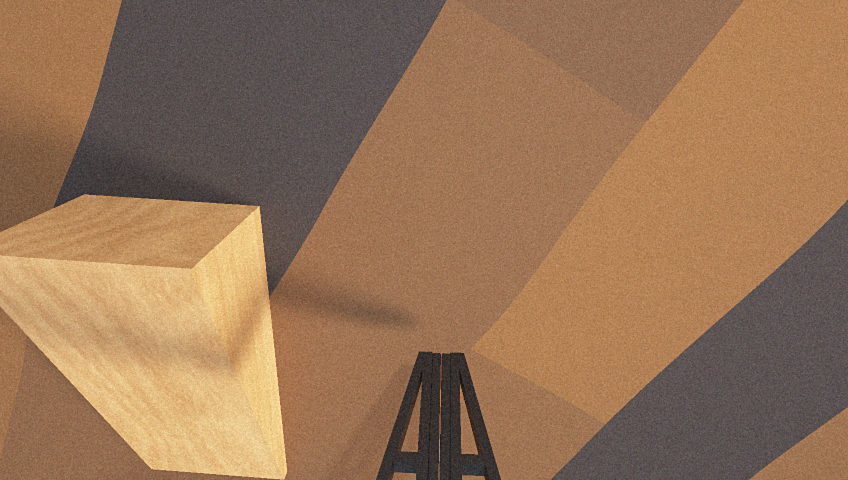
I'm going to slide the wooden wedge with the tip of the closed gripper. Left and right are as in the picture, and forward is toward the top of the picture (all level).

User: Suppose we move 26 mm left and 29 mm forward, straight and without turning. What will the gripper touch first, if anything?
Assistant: Nothing

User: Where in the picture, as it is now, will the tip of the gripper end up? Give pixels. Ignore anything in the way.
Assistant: (330, 253)

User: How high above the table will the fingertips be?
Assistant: 8 mm
